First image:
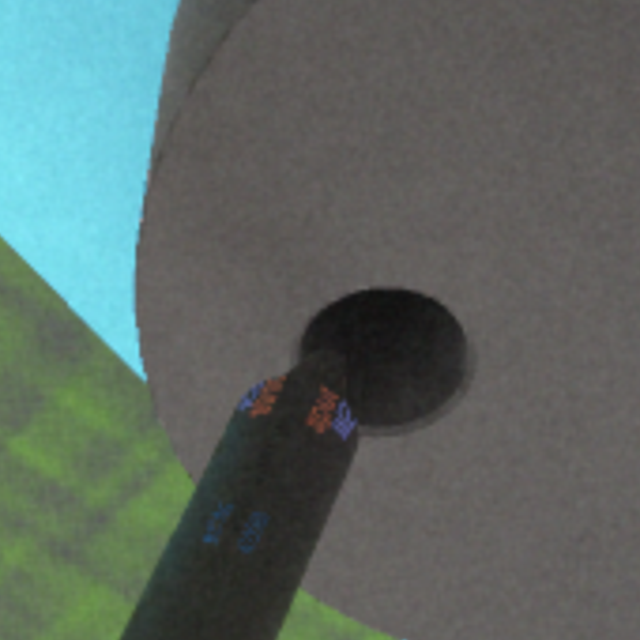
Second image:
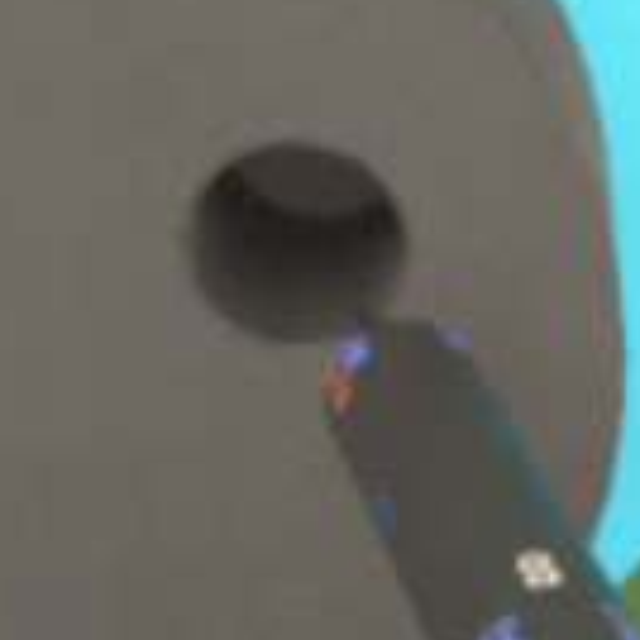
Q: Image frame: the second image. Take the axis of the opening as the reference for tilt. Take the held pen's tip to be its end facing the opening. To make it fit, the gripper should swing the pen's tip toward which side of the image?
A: Right

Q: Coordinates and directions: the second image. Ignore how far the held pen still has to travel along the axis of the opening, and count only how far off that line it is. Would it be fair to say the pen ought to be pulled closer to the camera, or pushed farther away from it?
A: pulled

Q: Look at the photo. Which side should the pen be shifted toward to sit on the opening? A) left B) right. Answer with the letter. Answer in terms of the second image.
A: A
